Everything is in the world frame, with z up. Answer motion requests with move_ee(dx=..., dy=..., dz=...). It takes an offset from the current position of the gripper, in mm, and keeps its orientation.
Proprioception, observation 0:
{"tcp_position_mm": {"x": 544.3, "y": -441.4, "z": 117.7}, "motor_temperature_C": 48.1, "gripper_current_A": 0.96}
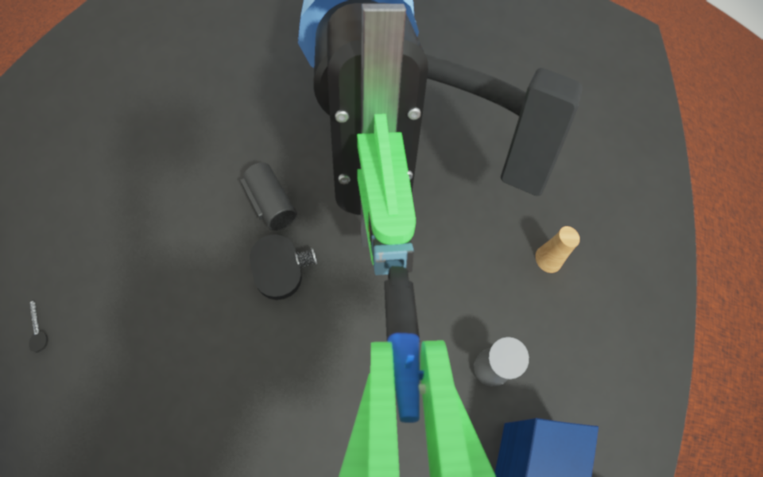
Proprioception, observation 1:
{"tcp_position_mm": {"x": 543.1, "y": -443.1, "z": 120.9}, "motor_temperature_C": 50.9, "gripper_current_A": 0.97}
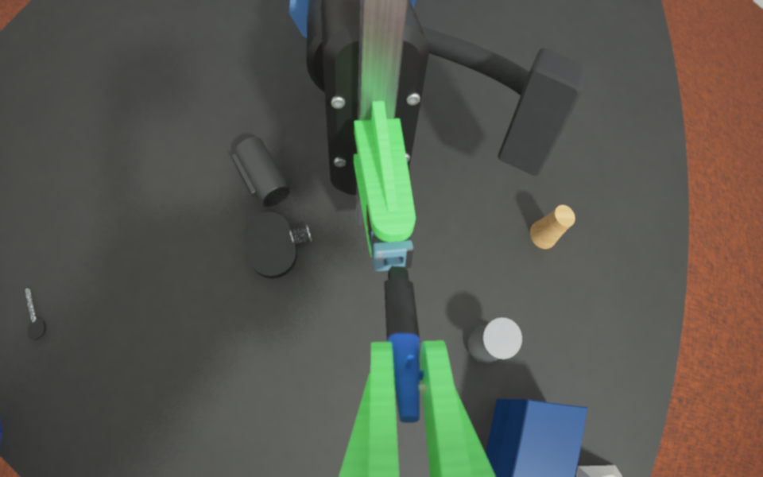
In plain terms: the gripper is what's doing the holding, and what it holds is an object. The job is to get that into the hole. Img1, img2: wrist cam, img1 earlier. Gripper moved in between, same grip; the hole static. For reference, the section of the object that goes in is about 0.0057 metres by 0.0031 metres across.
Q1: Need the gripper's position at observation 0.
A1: {"x": 544.3, "y": -441.4, "z": 117.7}

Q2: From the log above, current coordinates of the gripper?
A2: {"x": 543.1, "y": -443.1, "z": 120.9}

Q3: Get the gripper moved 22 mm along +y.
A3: move_ee(dx=0.0, dy=22.0, dz=0.0)
